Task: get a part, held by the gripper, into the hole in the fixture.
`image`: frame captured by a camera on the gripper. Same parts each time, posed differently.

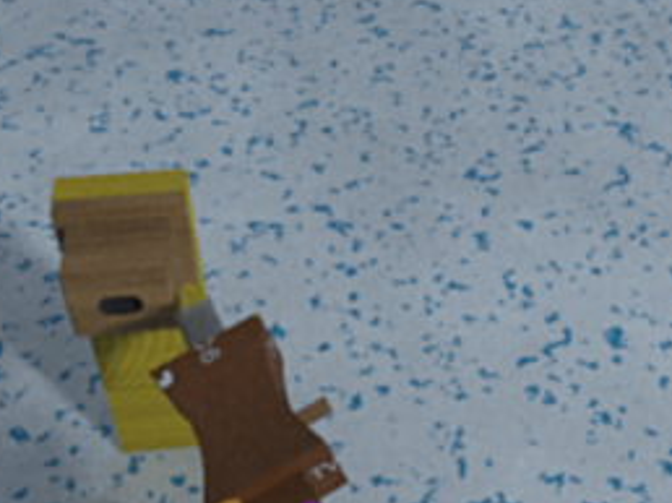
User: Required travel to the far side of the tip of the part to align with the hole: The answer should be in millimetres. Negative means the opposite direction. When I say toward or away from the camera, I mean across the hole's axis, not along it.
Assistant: 2.2
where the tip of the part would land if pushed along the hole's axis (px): [194, 298]

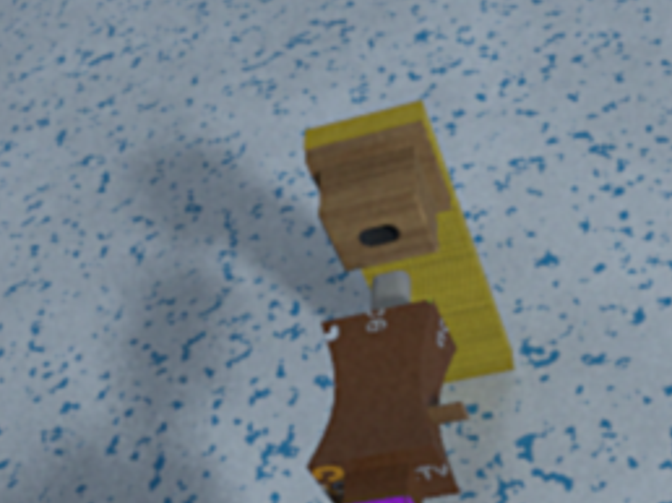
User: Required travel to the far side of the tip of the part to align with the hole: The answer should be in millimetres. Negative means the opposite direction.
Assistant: -0.4
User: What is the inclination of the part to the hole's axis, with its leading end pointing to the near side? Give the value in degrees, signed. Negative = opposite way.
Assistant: 1
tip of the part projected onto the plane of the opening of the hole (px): [390, 237]

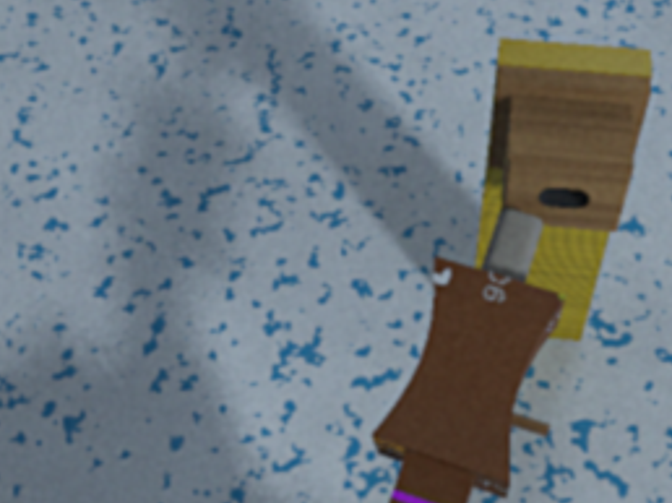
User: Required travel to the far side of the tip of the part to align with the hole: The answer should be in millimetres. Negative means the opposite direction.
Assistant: -1.5
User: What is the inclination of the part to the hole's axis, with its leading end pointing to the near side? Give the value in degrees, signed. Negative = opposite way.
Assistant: 14
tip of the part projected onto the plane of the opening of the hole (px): [522, 204]

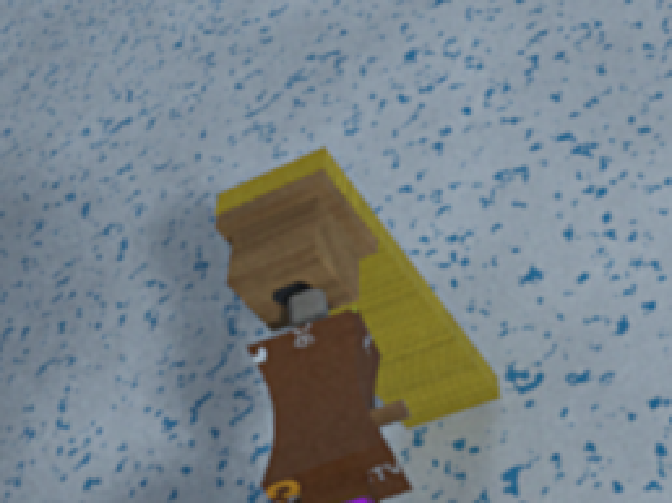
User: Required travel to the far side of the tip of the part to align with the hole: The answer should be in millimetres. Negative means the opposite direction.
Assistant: 0.3
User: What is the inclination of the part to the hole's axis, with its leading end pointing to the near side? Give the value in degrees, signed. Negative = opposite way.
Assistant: -3
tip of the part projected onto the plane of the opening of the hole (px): [306, 293]

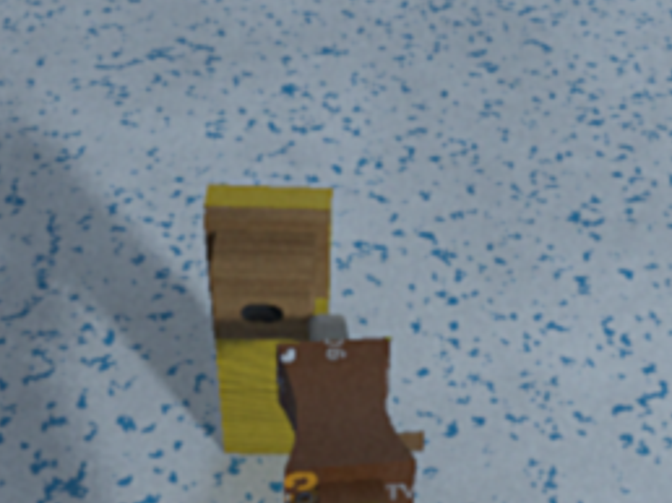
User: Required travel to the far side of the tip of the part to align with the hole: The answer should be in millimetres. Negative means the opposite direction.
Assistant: -0.3
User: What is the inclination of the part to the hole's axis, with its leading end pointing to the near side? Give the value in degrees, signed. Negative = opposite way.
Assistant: -7
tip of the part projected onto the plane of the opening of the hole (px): [327, 319]
